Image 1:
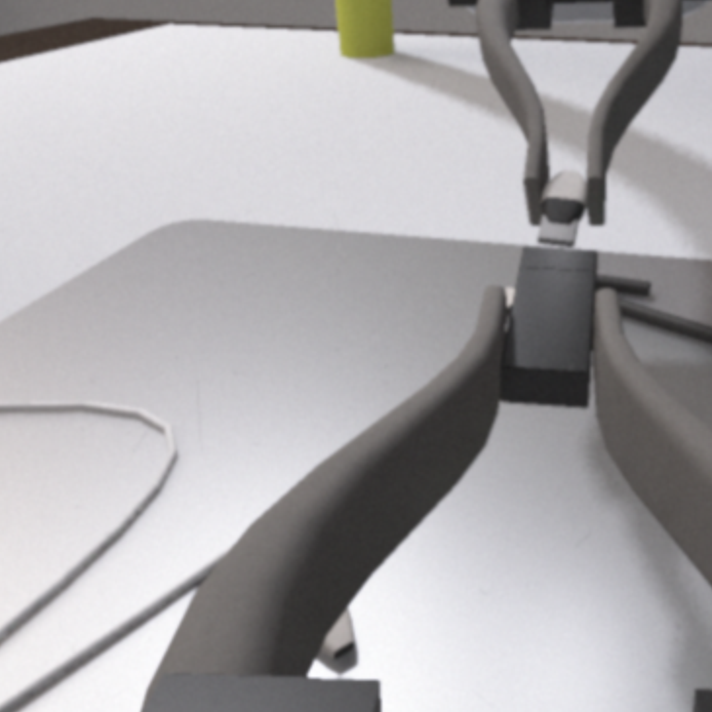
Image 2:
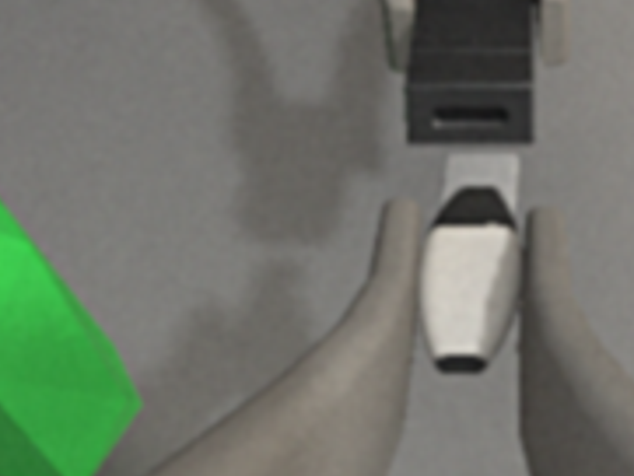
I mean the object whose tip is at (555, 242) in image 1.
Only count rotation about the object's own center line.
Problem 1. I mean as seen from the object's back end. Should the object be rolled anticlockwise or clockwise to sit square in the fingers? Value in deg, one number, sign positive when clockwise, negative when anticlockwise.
7
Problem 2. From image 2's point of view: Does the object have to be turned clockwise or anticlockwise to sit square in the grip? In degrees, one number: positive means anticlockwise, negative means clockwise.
-7
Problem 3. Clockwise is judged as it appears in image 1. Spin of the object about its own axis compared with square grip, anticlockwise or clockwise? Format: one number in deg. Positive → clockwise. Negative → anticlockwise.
7
